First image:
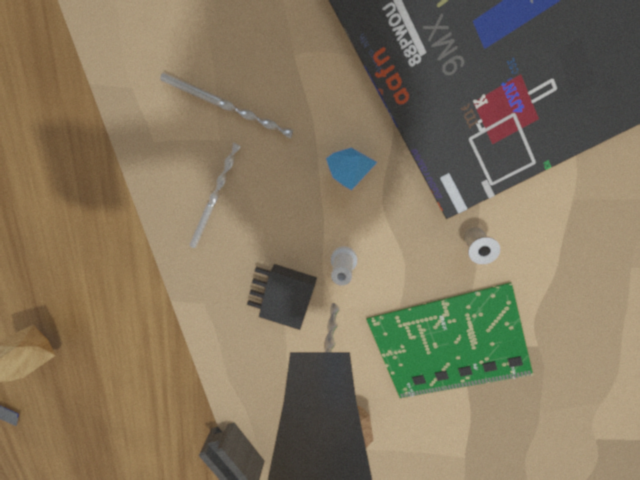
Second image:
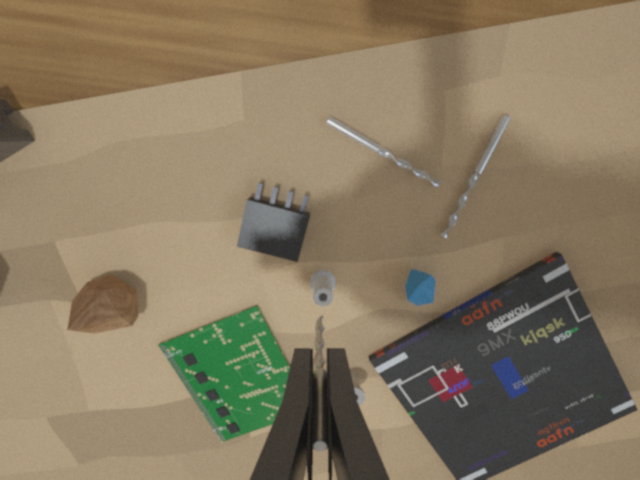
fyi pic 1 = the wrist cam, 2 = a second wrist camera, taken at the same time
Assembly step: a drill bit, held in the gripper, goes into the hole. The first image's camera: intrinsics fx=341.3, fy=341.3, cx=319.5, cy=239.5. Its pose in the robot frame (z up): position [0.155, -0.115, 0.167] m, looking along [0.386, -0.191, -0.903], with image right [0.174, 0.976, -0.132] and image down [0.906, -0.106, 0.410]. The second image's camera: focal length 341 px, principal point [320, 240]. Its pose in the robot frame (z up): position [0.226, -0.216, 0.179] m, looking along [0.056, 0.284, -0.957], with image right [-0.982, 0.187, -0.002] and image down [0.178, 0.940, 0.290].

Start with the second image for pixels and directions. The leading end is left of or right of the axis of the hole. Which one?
Left

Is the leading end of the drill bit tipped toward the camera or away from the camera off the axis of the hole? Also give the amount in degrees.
0°
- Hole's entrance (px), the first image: [341, 277]
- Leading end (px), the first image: [335, 306]
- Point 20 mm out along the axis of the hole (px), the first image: [338, 300]
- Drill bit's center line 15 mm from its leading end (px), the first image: [332, 327]
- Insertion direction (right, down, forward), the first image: [0.13, -0.41, 0.90]
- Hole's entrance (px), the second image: [323, 297]
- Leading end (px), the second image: [320, 318]
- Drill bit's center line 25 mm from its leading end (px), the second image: [320, 352]
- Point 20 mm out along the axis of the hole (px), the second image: [323, 317]
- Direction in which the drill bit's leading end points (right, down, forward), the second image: [0.00, -0.29, 0.96]
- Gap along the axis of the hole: 22.5 mm
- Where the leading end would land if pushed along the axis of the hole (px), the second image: [320, 296]
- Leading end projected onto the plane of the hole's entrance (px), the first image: [339, 279]
